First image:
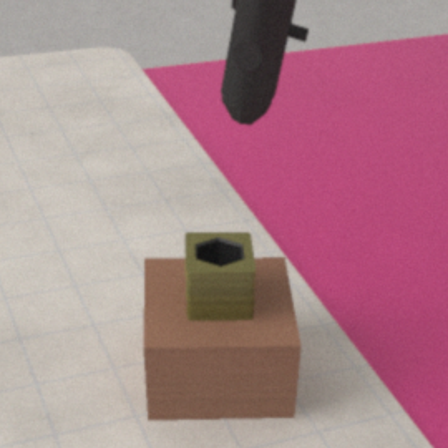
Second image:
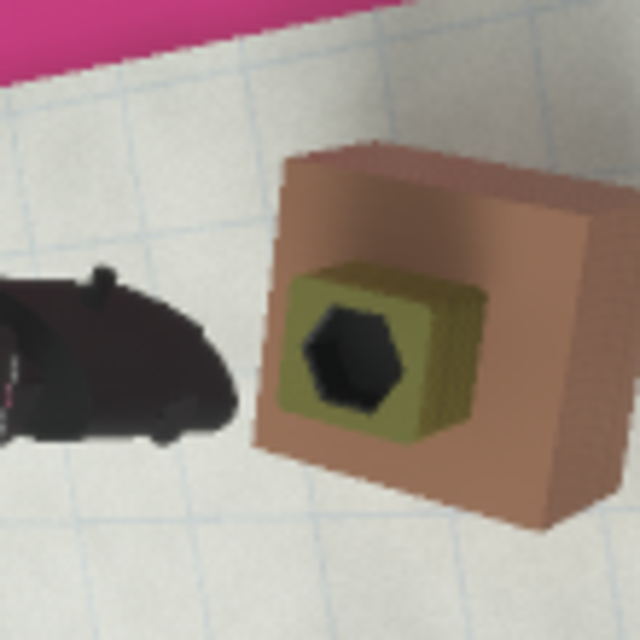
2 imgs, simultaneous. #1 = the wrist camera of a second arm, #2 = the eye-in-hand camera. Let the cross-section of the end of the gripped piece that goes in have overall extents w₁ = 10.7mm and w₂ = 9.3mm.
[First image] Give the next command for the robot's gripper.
Tilt the gripped piece's back end 10° left, pivoting on its leading end. Turn it 17° counterclockwise, as seen from its back end. Move the gripped piece 4.3 mm left and 3.3 mm closer to the camera. Then guide it straight in.
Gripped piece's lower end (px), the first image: (242, 120)
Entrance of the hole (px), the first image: (219, 251)
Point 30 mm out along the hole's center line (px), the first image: (221, 116)
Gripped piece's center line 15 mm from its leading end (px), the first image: (258, 42)
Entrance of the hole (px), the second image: (351, 359)
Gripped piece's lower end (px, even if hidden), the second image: (182, 356)
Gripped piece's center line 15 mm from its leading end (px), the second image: (91, 356)
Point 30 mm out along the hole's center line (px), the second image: (192, 413)
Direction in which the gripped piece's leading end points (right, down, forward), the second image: [0.63, 0.00, 0.78]
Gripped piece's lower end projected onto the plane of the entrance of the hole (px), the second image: (331, 311)
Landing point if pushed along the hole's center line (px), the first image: (239, 244)

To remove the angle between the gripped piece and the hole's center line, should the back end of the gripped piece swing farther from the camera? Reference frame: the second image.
Yes

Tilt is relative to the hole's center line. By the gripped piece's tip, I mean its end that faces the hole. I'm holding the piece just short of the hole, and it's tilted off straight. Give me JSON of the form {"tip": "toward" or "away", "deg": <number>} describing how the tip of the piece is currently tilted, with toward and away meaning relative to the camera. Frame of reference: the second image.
{"tip": "away", "deg": 5}
